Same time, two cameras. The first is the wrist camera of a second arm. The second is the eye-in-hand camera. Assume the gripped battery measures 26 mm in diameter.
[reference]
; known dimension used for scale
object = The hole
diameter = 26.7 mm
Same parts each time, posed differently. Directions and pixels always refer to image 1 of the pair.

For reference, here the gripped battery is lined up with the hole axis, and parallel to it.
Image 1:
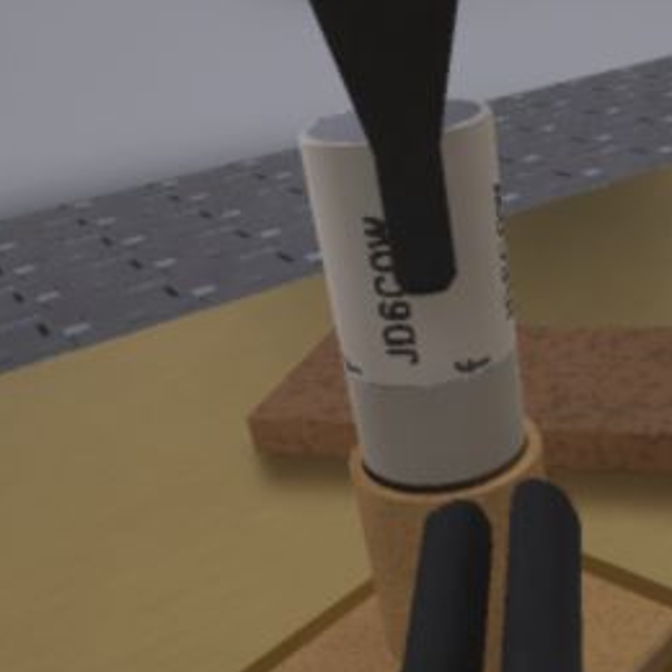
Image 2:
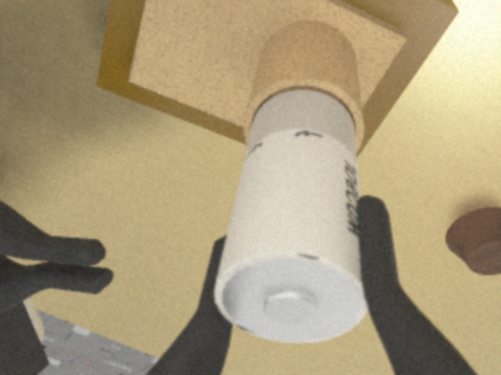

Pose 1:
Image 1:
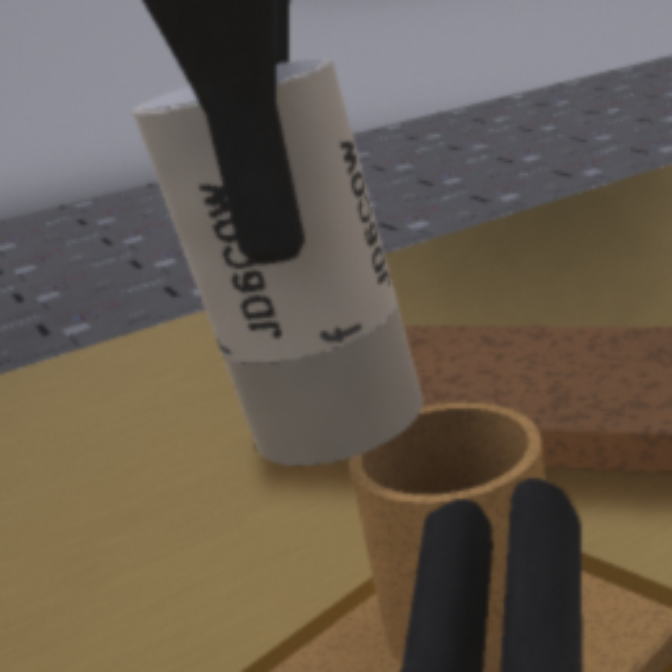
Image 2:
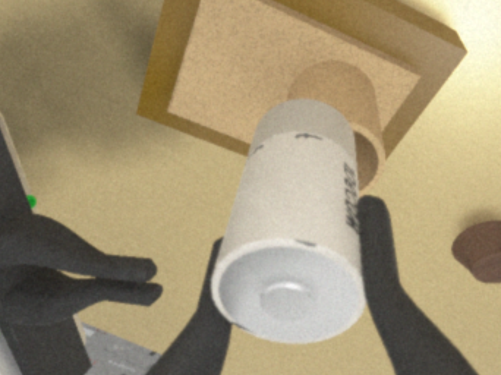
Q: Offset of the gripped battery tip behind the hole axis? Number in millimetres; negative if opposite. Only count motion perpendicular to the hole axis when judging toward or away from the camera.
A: -1
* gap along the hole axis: 9 mm

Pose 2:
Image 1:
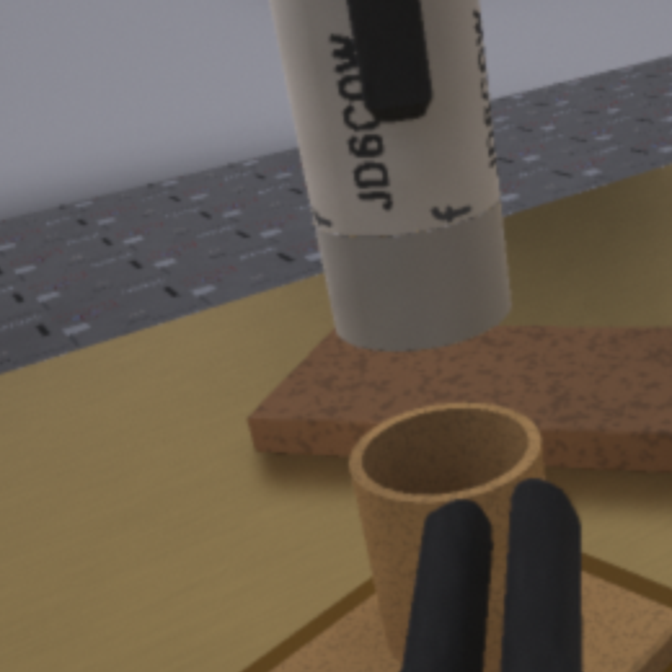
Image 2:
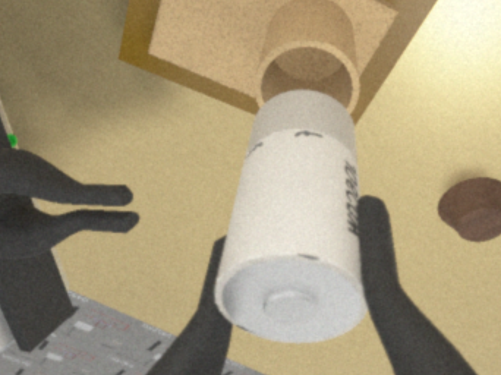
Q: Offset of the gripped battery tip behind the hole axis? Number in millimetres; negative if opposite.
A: 0
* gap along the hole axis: 23 mm

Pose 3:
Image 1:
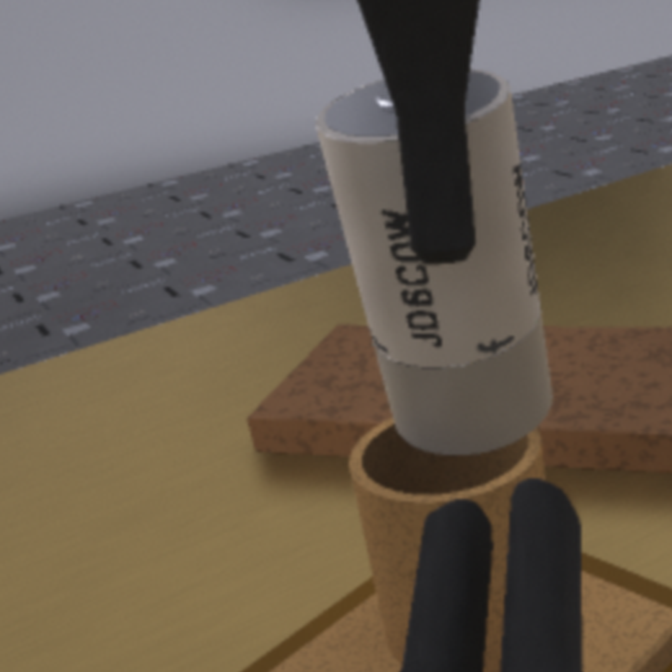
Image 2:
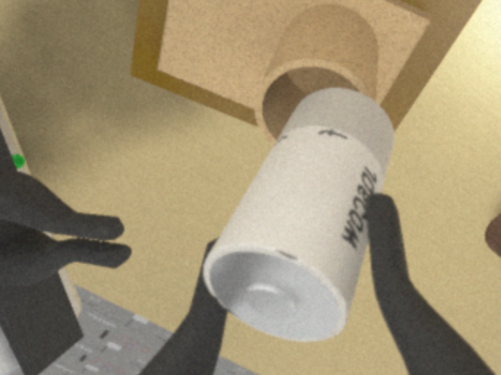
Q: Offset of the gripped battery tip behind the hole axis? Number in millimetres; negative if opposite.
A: +6
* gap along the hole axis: 4 mm

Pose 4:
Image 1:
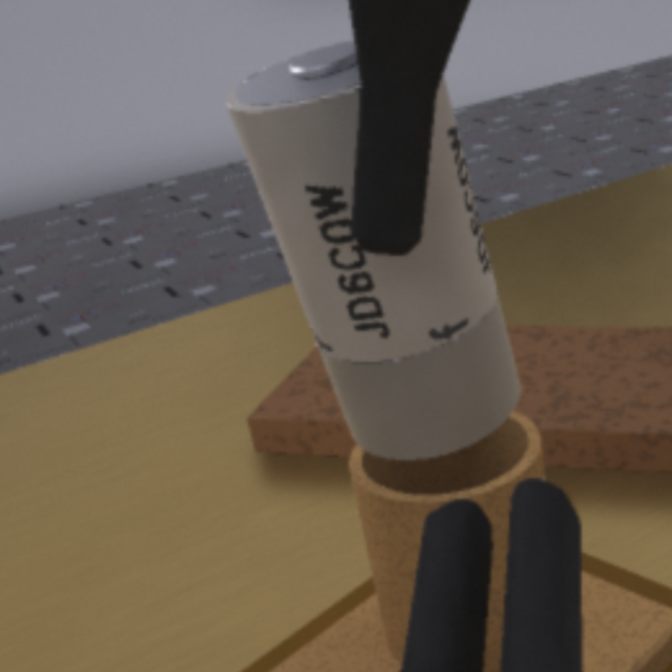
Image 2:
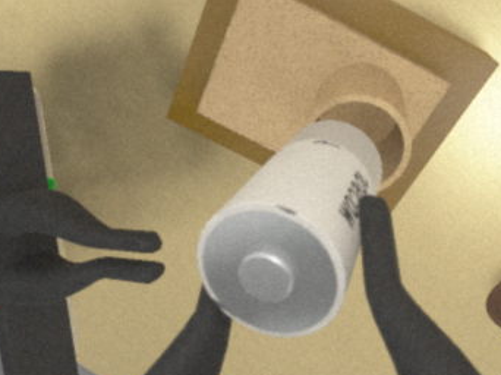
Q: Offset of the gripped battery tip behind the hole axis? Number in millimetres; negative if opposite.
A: -6
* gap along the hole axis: 10 mm

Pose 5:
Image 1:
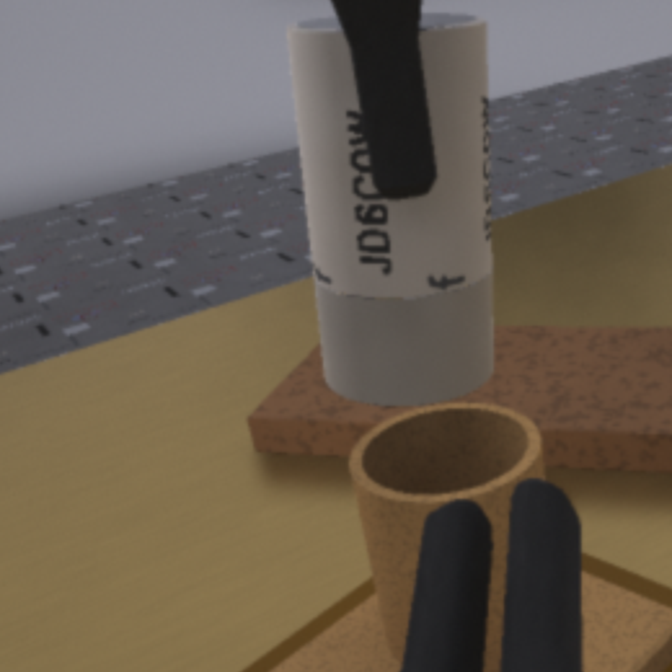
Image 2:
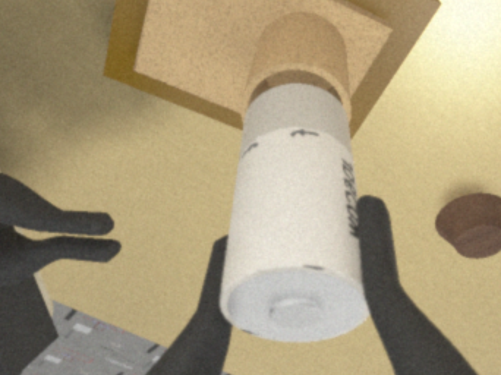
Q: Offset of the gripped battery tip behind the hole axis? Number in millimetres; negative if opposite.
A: +2
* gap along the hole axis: 13 mm
